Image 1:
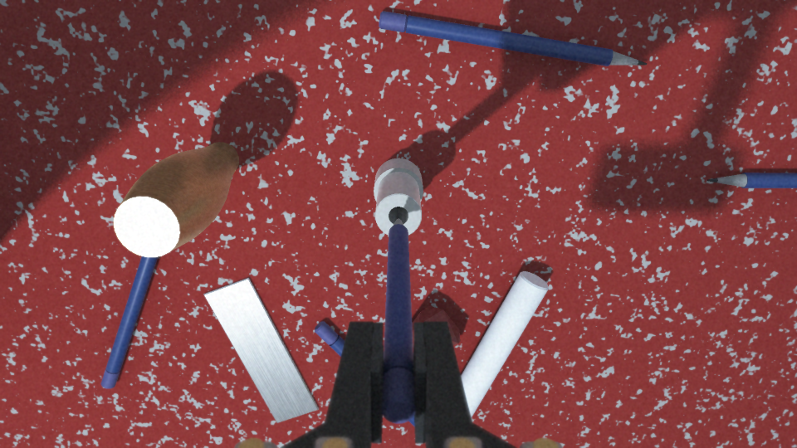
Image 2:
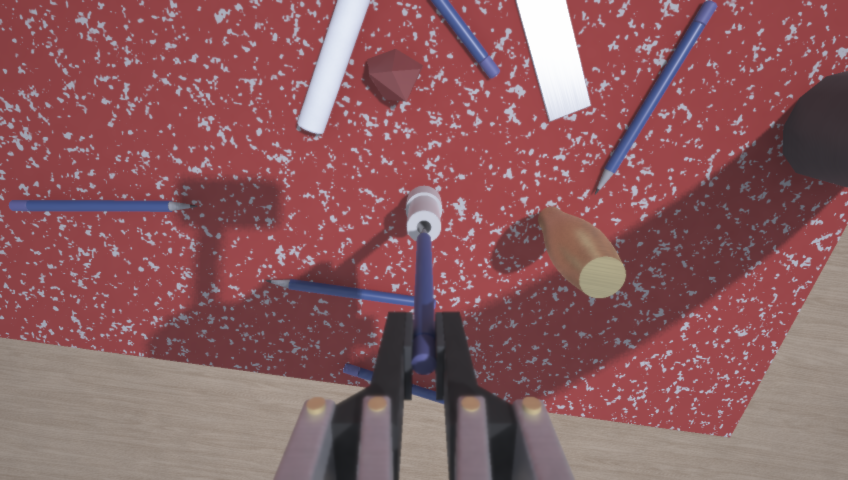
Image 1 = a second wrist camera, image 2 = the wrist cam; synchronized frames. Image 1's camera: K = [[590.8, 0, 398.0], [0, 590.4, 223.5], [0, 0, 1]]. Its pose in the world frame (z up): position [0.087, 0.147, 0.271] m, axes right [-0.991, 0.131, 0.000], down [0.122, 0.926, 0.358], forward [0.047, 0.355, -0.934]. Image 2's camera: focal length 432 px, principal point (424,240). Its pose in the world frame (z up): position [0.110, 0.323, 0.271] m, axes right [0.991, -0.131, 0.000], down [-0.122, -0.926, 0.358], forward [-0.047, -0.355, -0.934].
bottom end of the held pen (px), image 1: (398,217)
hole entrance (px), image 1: (398,216)
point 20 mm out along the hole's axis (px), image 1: (398,232)
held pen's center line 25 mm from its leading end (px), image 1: (398,239)
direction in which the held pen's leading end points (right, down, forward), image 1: [0.00, -0.36, 0.93]
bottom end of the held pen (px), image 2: (423,228)
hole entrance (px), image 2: (423,227)
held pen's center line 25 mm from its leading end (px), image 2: (423,243)
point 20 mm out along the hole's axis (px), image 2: (423,239)
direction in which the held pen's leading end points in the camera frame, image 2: [0.00, -0.36, 0.93]
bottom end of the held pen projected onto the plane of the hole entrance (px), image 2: (423,227)
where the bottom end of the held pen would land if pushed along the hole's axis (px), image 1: (398,216)

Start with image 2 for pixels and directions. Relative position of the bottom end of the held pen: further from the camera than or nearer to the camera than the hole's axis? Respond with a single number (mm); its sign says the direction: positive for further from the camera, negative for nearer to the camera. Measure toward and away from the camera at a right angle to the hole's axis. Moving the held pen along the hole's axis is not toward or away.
0
